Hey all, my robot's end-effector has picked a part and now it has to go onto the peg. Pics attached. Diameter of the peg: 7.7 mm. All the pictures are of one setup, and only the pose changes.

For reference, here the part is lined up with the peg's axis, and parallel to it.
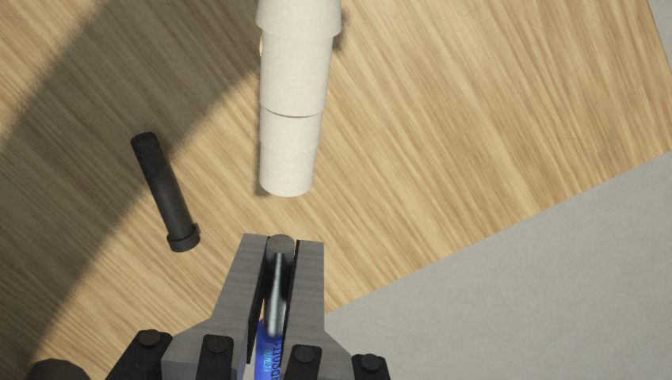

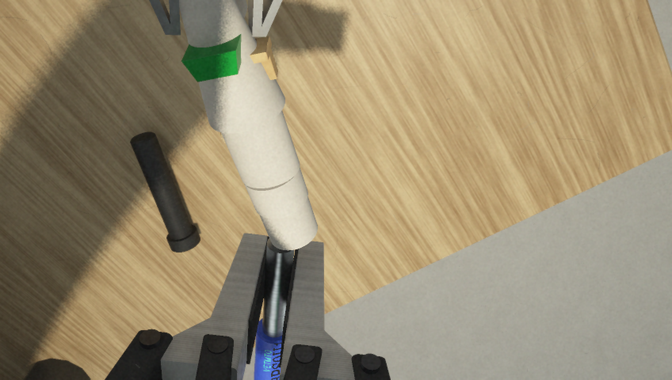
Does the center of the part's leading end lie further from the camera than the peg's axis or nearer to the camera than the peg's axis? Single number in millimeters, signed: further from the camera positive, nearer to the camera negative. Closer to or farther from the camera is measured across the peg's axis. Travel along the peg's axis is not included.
0.6
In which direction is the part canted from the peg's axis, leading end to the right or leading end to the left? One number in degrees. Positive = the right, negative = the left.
19
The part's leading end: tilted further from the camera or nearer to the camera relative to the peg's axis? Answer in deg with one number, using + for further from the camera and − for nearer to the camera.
5
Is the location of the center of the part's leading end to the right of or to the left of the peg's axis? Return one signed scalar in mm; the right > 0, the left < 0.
3.3
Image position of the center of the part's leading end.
[294, 232]
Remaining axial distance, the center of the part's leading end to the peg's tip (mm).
4.0 mm

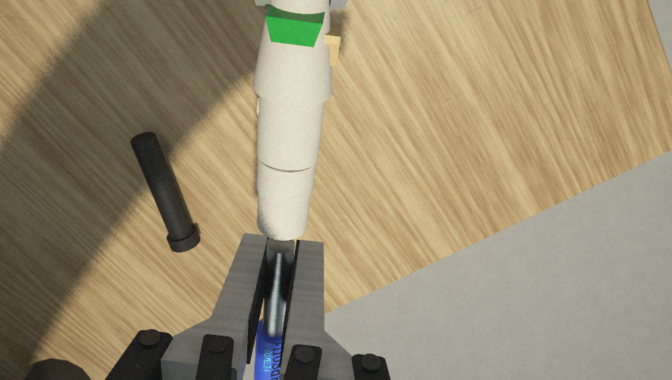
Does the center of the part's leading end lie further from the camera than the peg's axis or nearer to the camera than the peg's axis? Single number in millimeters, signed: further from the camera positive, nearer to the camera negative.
0.1
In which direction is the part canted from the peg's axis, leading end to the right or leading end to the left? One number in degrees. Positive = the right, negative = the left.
0
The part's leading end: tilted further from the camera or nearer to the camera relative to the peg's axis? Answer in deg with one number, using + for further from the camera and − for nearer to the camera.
0
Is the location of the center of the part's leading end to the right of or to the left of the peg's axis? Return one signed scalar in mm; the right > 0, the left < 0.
-0.1
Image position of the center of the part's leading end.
[282, 224]
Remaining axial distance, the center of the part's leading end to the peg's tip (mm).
7.0 mm

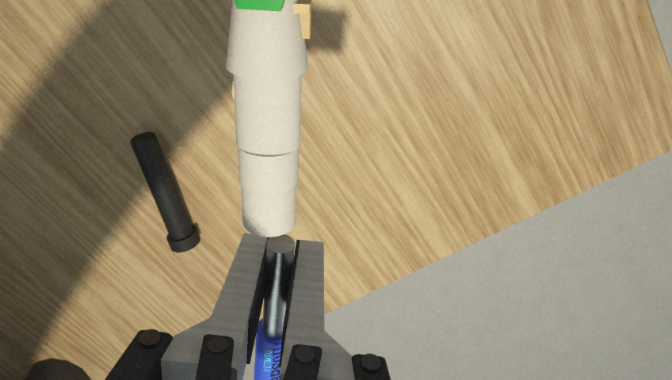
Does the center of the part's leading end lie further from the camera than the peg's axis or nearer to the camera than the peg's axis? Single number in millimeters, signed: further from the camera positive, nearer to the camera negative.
-4.7
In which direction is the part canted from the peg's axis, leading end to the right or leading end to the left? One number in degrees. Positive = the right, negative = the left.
4
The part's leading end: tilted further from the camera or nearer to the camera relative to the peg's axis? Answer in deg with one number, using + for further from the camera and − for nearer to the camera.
-7
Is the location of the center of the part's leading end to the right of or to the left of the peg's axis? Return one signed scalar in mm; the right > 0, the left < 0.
-3.4
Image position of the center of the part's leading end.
[269, 222]
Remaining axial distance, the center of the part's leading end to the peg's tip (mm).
11.5 mm

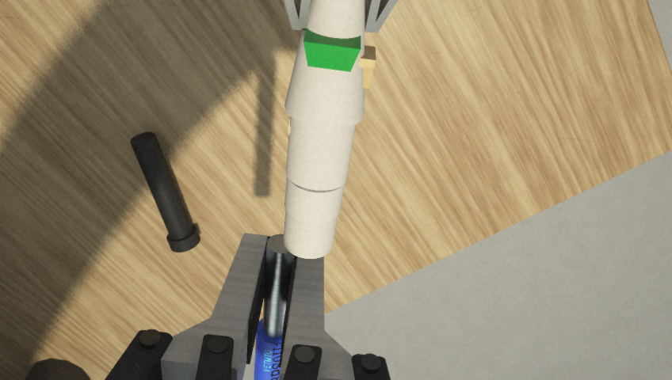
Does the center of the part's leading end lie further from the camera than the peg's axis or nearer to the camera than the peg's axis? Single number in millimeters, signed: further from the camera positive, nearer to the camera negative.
-2.8
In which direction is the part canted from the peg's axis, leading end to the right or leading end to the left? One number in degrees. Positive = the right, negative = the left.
0
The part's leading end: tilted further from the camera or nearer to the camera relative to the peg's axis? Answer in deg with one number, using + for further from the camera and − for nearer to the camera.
0
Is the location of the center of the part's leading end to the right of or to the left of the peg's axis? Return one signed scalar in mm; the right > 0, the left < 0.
7.3
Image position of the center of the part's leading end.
[308, 241]
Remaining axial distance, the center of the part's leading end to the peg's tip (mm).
4.2 mm

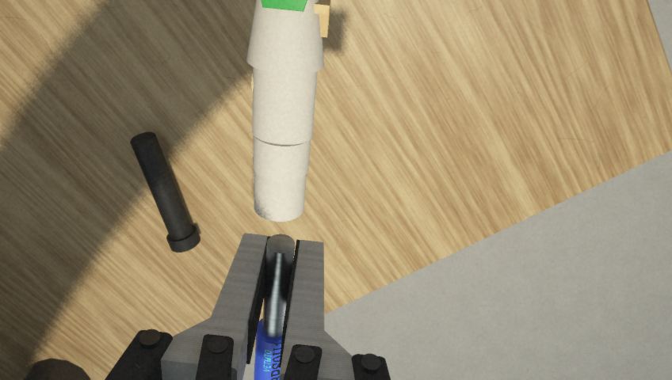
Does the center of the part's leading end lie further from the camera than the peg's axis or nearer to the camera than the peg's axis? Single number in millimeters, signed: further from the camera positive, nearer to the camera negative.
3.4
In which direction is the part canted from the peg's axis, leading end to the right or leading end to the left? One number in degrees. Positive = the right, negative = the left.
1
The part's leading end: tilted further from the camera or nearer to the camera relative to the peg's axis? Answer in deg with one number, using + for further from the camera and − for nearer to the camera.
-6
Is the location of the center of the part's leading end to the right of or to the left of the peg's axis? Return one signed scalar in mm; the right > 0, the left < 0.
-1.3
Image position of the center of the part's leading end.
[279, 208]
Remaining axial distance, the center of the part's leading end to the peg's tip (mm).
9.7 mm

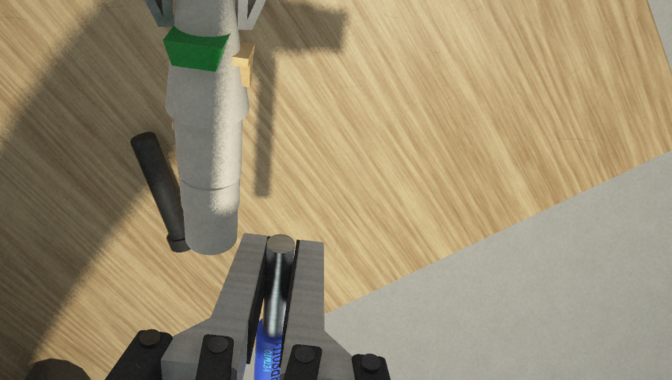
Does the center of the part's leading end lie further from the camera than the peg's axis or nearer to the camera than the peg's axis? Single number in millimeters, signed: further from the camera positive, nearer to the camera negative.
-0.8
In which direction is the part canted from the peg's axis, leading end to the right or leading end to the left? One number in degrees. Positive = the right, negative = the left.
0
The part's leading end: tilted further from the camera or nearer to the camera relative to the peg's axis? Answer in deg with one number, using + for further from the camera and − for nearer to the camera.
3
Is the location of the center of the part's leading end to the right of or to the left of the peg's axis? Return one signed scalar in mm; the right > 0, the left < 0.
-18.5
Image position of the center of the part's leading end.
[211, 237]
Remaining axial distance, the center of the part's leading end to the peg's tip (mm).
2.7 mm

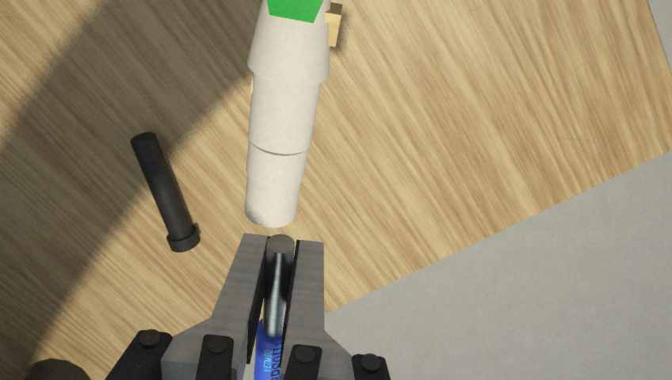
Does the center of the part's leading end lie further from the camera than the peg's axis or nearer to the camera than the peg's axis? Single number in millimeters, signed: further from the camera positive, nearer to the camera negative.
-0.9
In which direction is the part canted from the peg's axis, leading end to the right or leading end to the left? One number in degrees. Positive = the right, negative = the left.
-3
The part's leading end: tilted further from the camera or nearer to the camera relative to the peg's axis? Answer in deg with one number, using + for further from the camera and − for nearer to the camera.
-1
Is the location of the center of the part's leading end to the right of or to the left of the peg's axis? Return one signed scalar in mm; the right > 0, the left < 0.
-3.4
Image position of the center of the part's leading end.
[270, 211]
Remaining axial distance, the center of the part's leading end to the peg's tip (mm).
11.9 mm
